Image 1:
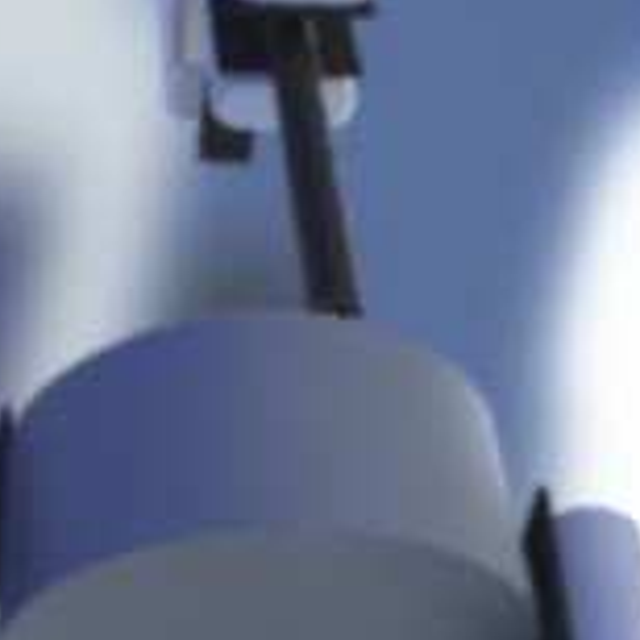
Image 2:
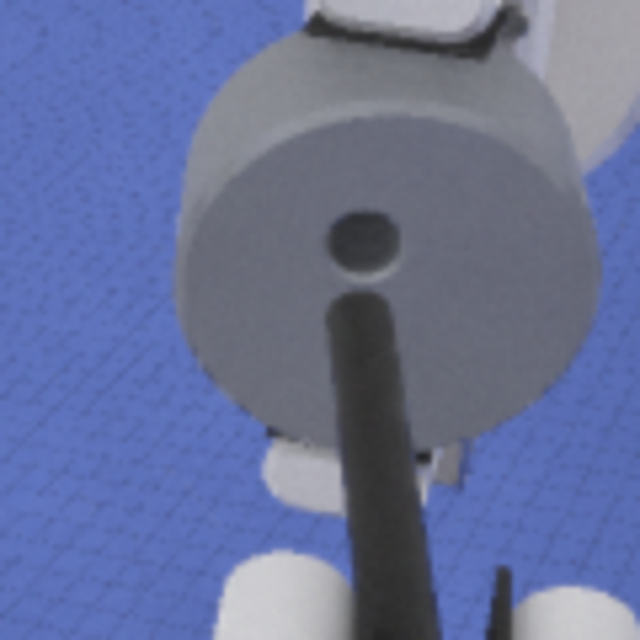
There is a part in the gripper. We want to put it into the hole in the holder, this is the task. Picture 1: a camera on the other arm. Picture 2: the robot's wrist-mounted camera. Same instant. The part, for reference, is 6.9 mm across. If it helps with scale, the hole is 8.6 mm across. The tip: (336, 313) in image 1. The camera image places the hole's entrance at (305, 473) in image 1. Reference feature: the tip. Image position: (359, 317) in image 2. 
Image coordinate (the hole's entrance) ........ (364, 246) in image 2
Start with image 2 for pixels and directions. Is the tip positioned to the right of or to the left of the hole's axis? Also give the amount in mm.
left, 0.9 mm
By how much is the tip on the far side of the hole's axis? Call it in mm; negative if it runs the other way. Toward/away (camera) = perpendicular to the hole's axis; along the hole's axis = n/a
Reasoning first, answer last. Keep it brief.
Image 2: tip at (359, 317), hole at (364, 246)
Image 1: tip at (336, 313), hole at (305, 473)
Let g be the gap along the axis, d the offset away from image 2's camera, and s the offset to the right in image 2
s ≈ -0.9 mm
In image 2 it looks 7.2 mm out along the axis: 0.54 g + 0.84 d = 7.2
In image 1 it looks 18.7 mm out along the axis: 0.85 g + 0.18 d + 0.5 s = 18.7
Solving: g = 24.0 mm, d = -6.8 mm
So: -6.8
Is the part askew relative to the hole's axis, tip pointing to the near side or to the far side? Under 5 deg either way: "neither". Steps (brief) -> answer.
If it were straight, the part would be seen about 35° from end-on
It's seen about 37° from end-on
Its tail end leans 37 - 35 = 2° to the far side, so its tip points to the near side
So: neither
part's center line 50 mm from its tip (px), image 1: (288, 33)
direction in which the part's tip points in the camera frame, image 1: [0.06, 0.77, -0.64]
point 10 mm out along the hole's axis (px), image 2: (366, 294)
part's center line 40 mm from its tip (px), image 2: (396, 603)
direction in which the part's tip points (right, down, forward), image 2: [-0.03, -0.60, 0.80]
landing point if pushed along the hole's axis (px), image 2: (354, 197)
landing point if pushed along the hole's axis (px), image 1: (362, 483)
